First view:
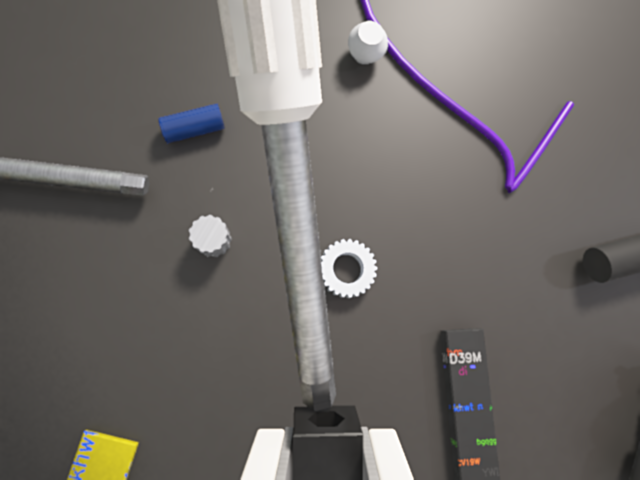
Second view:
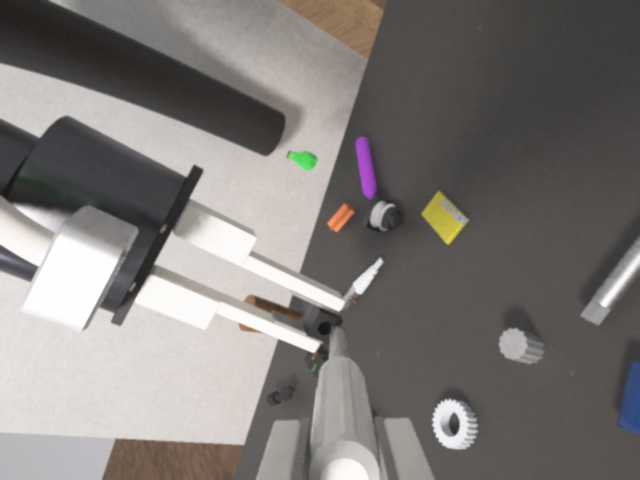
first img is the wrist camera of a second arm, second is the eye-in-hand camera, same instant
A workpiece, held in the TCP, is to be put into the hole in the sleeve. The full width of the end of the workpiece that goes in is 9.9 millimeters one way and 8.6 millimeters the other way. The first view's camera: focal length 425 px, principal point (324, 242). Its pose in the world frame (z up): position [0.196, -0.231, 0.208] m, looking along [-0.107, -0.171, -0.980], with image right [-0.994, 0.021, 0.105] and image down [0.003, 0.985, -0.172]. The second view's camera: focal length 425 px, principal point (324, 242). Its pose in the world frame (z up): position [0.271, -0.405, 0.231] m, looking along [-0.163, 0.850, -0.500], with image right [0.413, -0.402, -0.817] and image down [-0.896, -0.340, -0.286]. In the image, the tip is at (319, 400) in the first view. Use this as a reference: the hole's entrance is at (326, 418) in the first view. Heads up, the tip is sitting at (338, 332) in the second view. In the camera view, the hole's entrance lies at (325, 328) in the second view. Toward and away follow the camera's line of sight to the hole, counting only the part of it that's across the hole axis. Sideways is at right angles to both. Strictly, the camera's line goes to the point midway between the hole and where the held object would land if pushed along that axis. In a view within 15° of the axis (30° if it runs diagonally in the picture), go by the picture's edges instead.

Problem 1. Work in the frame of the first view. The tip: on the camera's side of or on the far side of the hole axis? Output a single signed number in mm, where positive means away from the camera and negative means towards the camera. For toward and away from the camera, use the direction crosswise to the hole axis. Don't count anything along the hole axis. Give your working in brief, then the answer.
The first view: tip at (319, 400), hole at (326, 418)
The second view: tip at (338, 332), hole at (325, 328)
Let g be the gap along the axis, d the offset away from the first view's camera, and s the offset to the right in the first view
s ≈ -1.9 mm
In the first view it looks 4.9 mm out along the axis: 0.9 g + 0.44 d = 4.9
In the second view it looks 6.4 mm across the axis (right is positive): 0.61 d - 0.79 s = 6.4
Solving: g = 1.5 mm, d = 8.0 mm
=> 8.0
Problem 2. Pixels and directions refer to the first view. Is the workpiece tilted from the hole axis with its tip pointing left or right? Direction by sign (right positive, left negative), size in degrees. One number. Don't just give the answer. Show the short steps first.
Tip at (319, 400)
50 mm back along its center line: (298, 241)
If it were straight, that would be at (320, 227)
The difference has a component of 19.4 px left
At about 3.79 px/mm, that's 19.4 / 3.79 = 5.1 mm
Its rear end leans asin(5.1 / 50) = 6° that way, so its tip points right
=> 6
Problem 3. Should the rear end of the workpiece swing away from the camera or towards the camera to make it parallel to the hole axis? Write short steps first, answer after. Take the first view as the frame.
If it were straight, the workpiece would be seen about 66° from end-on
It's seen about 48° from end-on
Its rear end leans 66 - 48 = 18° towards the camera, so its tip points away from the camera
=> Away
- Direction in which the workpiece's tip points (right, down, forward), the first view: [0.10, 0.92, 0.37]
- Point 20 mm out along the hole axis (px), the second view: (332, 344)
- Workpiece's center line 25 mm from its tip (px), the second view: (338, 342)
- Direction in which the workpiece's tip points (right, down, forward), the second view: [0.02, -0.02, 1.00]
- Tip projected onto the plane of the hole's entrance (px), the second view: (337, 330)
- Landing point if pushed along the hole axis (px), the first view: (319, 405)
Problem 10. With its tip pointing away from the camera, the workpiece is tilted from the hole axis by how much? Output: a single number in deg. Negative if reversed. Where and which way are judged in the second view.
18
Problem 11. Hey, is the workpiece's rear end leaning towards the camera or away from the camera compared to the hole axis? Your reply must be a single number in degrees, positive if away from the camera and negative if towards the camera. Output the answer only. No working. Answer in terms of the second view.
-18
